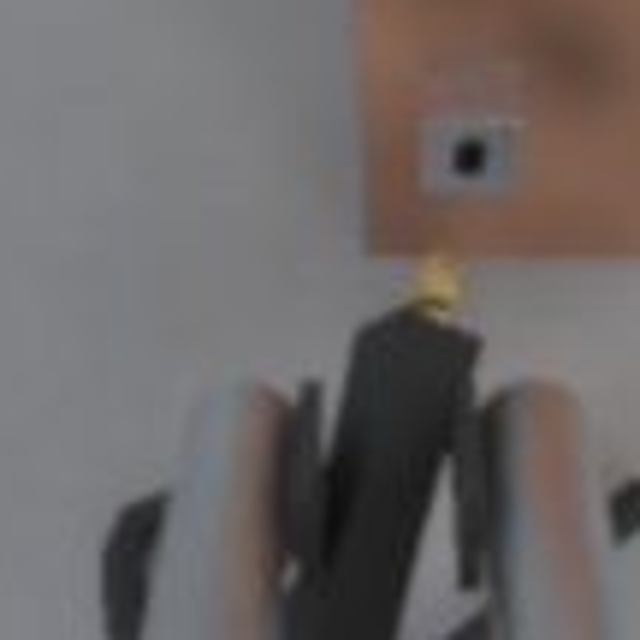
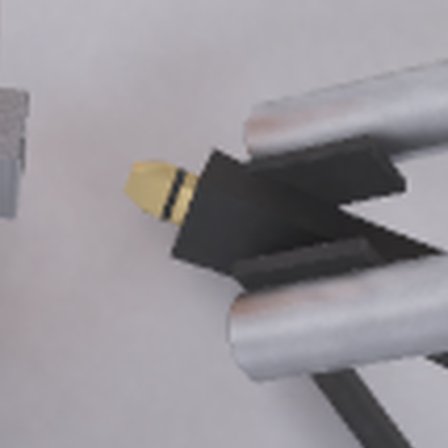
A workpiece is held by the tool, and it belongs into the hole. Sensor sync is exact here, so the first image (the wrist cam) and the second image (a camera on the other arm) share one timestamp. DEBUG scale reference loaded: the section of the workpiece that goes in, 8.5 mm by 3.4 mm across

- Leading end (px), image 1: (439, 257)
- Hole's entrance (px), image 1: (469, 158)
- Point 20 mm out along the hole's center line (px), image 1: (474, 312)
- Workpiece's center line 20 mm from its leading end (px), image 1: (393, 425)
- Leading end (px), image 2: (129, 176)
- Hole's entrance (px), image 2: (23, 156)
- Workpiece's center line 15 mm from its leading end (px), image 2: (228, 217)
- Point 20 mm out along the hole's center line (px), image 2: (161, 174)
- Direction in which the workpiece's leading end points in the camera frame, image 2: [-0.92, -0.39, 0.10]
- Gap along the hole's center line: 15 mm
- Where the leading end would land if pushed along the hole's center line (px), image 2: (20, 163)
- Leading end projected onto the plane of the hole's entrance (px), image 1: (437, 138)
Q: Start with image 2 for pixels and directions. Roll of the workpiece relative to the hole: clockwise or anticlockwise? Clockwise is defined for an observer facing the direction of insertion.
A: Clockwise
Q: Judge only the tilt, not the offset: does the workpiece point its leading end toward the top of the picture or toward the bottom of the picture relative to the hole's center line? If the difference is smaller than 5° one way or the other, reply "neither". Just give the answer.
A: Up
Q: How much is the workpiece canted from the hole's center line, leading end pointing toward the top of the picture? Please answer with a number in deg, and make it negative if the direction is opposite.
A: 15
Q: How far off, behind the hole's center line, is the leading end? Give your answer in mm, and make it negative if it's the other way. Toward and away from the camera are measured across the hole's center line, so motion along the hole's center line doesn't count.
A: -6
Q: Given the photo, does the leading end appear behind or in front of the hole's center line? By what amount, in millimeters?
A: 6 mm in front
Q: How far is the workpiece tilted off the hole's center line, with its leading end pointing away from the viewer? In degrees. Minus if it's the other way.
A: 5
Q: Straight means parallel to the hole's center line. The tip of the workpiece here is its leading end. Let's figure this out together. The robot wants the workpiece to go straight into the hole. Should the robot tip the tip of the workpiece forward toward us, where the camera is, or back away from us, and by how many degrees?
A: Forward toward us, 5 degrees.
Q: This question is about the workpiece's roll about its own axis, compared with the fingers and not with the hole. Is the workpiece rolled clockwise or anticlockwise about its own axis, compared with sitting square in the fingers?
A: Clockwise
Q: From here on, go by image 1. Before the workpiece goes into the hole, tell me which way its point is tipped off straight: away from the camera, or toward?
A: Toward
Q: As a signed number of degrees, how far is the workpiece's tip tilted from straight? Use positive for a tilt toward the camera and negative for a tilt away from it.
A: +3°
